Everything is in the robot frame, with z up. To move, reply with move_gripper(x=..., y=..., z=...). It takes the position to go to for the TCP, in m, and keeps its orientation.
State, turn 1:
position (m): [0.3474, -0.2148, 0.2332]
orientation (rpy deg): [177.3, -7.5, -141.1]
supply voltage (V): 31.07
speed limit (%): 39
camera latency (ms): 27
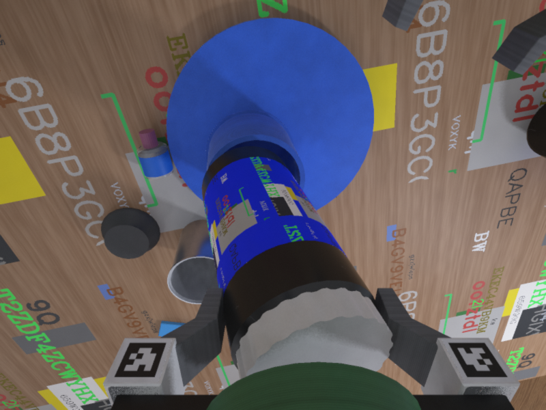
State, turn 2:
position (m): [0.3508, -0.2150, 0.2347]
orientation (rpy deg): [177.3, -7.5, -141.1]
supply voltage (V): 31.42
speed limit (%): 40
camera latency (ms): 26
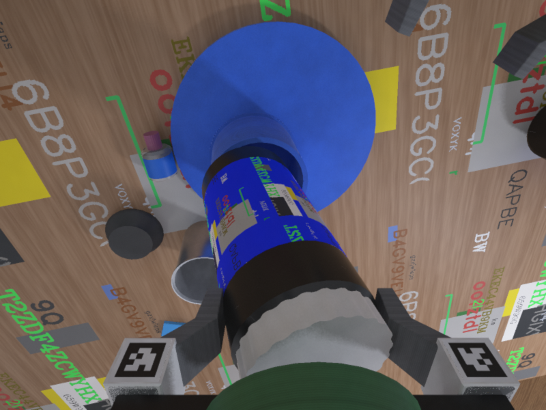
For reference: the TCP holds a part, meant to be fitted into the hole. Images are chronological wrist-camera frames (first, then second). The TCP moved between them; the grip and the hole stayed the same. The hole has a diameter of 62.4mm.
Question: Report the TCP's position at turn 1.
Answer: [0.3474, -0.2148, 0.2332]
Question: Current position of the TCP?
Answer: [0.3508, -0.2150, 0.2347]
